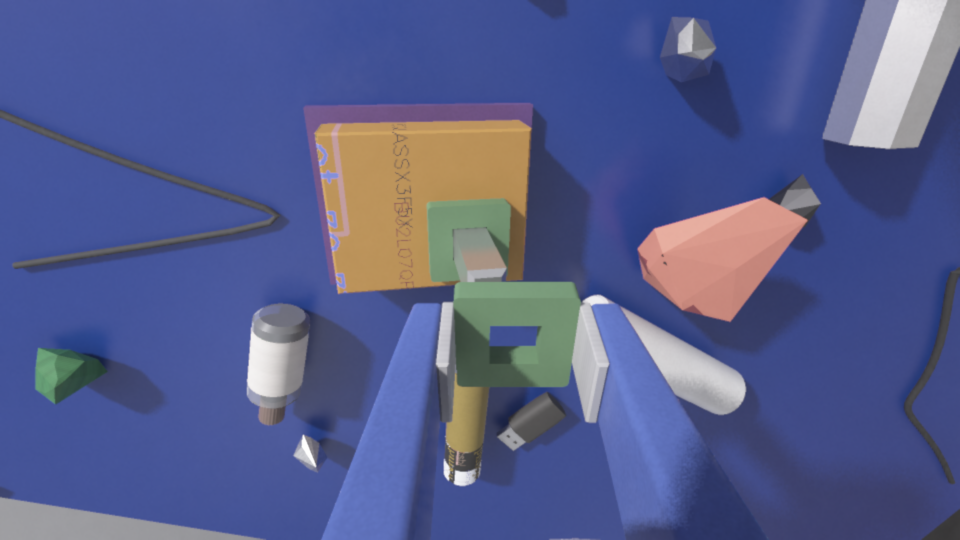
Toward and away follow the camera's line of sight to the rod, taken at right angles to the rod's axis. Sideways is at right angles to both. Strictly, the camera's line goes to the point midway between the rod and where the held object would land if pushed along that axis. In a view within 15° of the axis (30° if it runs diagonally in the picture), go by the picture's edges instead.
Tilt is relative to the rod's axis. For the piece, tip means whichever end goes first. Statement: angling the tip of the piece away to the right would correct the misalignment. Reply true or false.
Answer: false
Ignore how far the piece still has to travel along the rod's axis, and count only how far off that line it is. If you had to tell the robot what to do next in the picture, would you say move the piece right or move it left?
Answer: I'd say move it left.
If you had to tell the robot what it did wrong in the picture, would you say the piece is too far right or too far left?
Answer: I'd say it's too far right.
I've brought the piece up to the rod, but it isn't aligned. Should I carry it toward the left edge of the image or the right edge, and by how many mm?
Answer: The left edge, 2 mm
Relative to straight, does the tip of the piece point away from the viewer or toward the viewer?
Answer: toward
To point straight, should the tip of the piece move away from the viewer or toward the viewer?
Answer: away
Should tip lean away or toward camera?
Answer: away
